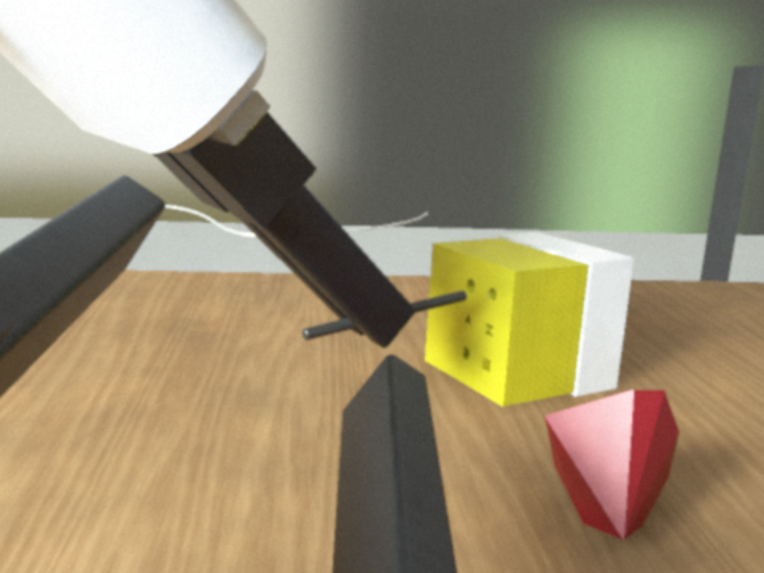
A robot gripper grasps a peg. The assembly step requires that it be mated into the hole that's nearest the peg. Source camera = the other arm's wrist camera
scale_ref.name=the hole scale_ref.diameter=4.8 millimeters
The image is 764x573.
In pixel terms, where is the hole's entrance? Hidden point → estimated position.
(492, 294)

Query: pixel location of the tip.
(464, 295)

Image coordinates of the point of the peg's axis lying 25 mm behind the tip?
(410, 308)

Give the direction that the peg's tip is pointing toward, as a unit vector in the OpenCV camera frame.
[0.85, -0.20, 0.50]

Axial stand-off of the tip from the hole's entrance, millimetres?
13.2 mm

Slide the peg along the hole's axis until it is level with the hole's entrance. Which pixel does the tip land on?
(492, 292)

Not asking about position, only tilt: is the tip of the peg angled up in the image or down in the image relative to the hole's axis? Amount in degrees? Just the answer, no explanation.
6° up

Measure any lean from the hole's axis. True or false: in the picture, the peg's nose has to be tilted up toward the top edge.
False

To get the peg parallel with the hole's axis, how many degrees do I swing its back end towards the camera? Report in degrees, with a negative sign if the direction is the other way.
-3
